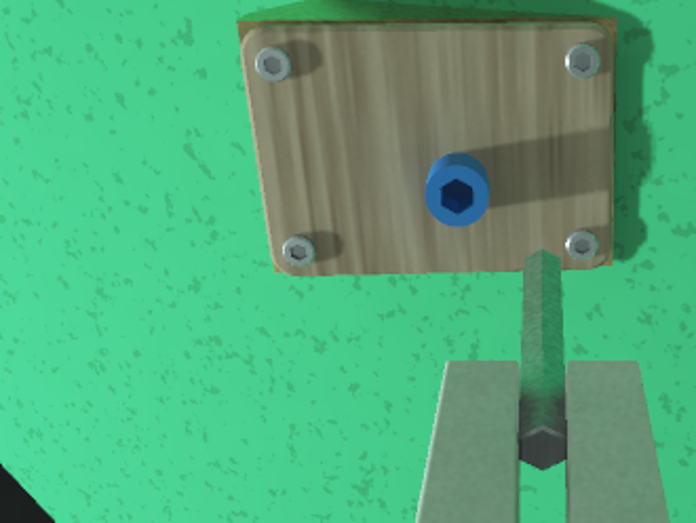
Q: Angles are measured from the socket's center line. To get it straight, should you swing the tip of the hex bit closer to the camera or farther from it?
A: farther
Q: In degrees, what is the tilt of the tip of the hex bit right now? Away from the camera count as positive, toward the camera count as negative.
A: -4°
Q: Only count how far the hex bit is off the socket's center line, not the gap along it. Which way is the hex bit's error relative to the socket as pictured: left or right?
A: Right
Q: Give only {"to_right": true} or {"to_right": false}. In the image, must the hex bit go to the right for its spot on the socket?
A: {"to_right": false}
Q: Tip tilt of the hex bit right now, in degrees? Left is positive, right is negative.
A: -2°
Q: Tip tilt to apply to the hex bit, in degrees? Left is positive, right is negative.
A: +2°
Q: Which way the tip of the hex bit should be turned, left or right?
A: It should be turned to the left.
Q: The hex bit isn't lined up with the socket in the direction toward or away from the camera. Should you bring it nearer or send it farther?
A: Farther
